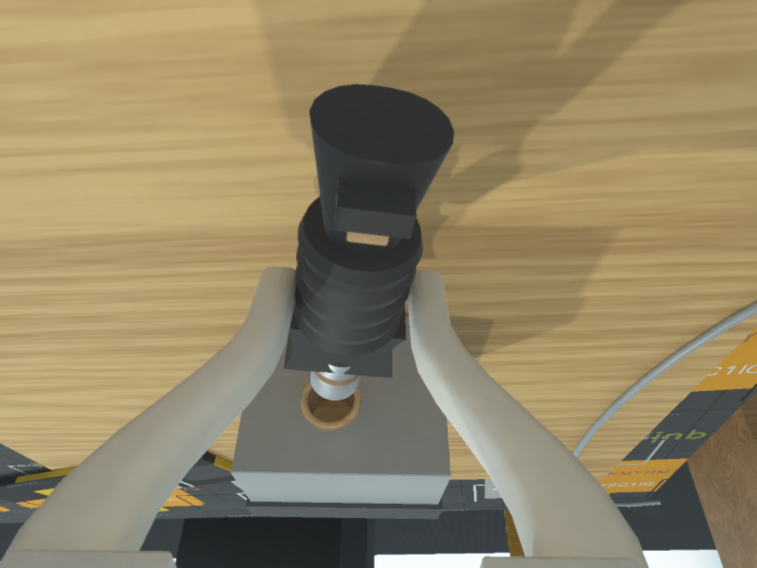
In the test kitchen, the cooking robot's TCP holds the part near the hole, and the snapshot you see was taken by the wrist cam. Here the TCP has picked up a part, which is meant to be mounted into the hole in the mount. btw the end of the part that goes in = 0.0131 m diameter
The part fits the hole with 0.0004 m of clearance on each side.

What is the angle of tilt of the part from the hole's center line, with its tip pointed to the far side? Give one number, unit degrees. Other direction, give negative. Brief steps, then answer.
Tip at [333, 383]
50 mm back along its center line: [356, 262]
If it were straight, that would be at [321, 272]
The difference has a component of 7.6 px to the far side
At about 4.01 px/mm, that's 7.6 / 4.01 = 1.9 mm
Its back end leans asin(1.9 / 50) = 2° that way, so its tip points to the near side
Answer: -2
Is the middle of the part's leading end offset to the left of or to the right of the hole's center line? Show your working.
Tip at [333, 383], hole at [330, 398]
Gap along the axis ≈ 12.2 mm
Pushed straight in, it lands at [335, 401]
Its miss has a component of 4.7 px right
Scale that way ≈ 3.45 px/mm
Offset = 4.7 / 3.45 = 1.4 mm
Answer: right
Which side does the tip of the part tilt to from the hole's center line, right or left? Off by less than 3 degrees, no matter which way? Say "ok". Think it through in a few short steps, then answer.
Tip at [333, 383]
50 mm back along its center line: [356, 262]
If it were straight, that would be at [321, 272]
The difference has a component of 36.5 px right
At about 5.1 px/mm, that's 36.5 / 5.1 = 7.2 mm
Its back end leans asin(7.2 / 50) = 8° that way, so its tip points left
Answer: left
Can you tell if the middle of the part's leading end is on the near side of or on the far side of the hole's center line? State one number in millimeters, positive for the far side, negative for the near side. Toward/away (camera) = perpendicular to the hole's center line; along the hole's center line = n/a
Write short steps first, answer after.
Tip at [333, 383], hole at [330, 398]
Gap along the axis ≈ 12.2 mm
Pushed straight in, it lands at [335, 401]
Its miss has a component of 4.2 px to the near side
Scale that way ≈ 3.2 px/mm
Offset = 4.2 / 3.2 = 1.3 mm
Answer: -1.3
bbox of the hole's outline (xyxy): [306, 376, 354, 421]
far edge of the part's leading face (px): [331, 368]
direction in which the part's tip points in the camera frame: [-0.16, 0.63, 0.76]
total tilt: 9 degrees
